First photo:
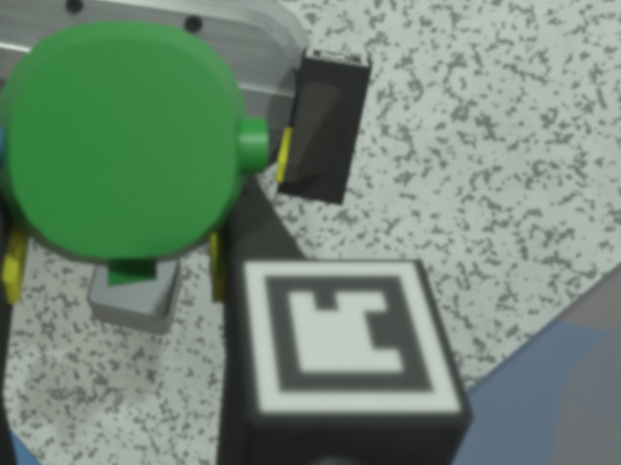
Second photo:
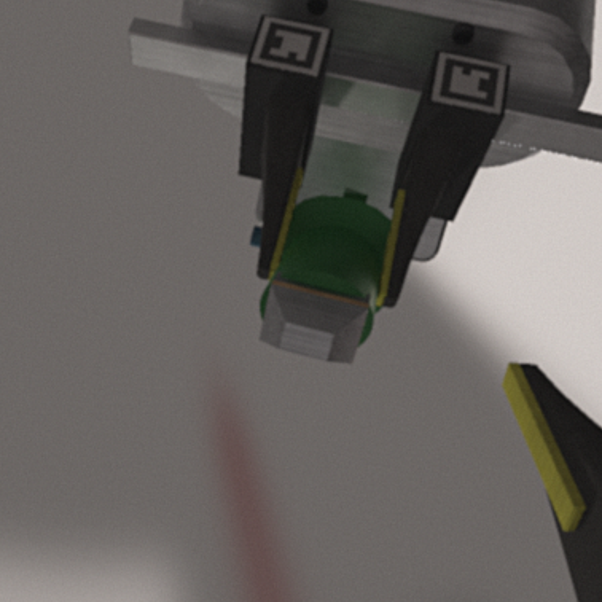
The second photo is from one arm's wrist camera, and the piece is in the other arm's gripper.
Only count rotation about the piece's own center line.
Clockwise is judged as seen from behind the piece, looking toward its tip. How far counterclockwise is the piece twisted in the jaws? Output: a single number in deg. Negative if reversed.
0

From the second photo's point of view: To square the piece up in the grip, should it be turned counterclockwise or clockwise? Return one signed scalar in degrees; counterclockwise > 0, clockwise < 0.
0
